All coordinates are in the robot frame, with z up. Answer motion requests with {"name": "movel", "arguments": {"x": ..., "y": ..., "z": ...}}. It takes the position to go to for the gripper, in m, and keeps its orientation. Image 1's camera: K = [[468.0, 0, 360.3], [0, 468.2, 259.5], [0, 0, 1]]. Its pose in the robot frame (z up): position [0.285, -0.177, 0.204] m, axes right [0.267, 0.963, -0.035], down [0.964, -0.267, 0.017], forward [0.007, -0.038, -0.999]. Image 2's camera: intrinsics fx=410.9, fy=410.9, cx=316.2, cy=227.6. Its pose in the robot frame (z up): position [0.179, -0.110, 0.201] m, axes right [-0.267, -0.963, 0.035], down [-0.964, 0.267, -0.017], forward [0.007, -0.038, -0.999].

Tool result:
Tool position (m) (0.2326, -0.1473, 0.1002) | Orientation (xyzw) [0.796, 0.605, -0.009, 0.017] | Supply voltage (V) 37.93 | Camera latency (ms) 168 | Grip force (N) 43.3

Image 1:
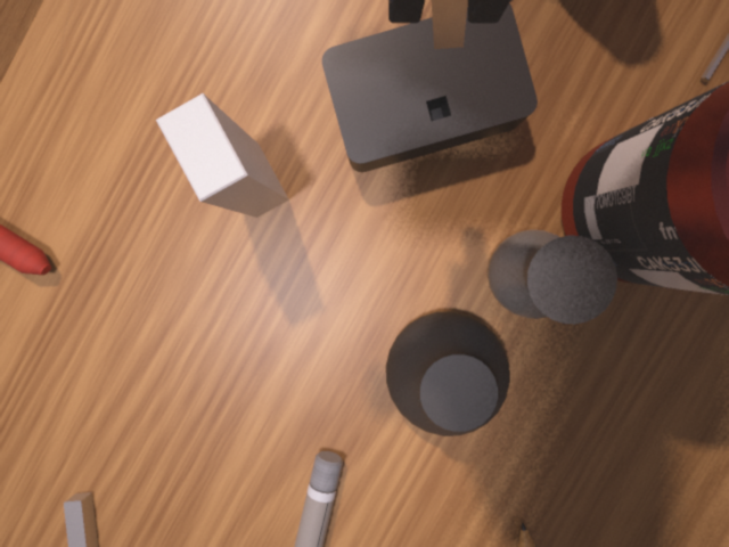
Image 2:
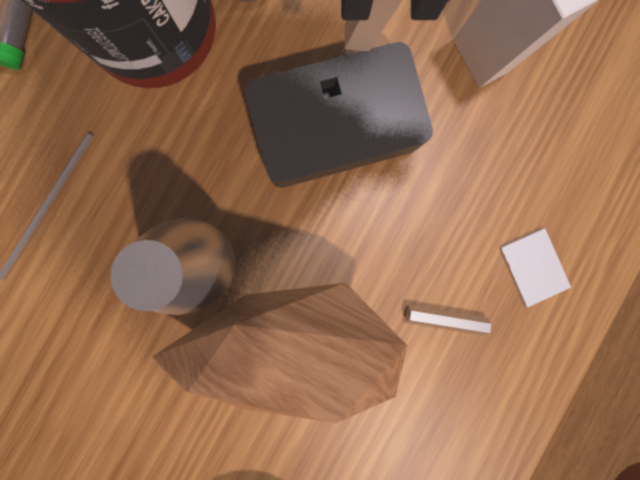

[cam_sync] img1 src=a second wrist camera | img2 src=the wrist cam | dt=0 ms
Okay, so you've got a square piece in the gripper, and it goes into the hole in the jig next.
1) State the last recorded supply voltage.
37.93 V
